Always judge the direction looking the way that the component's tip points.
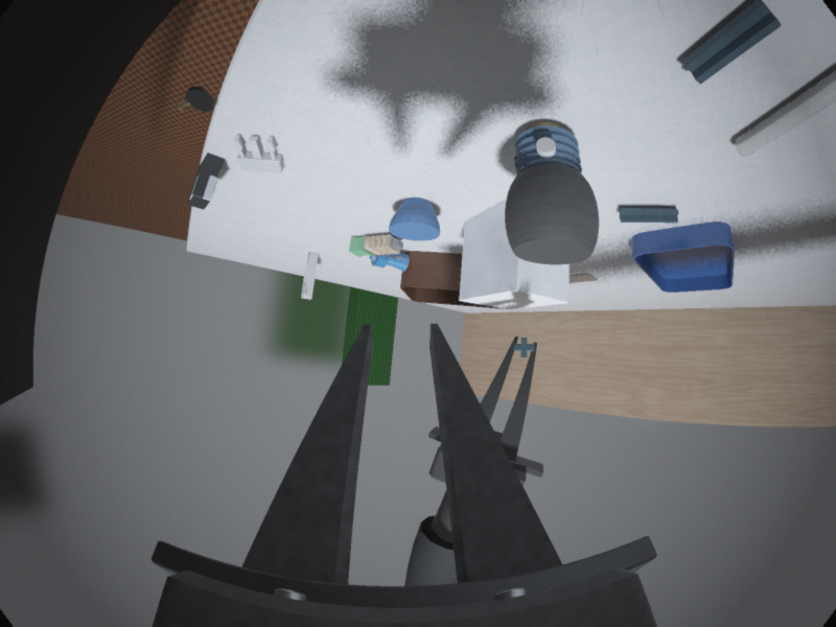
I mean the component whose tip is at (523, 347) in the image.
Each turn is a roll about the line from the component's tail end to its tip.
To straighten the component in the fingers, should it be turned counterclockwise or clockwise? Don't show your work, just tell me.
counterclockwise
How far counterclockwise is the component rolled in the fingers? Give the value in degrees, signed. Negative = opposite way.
-17
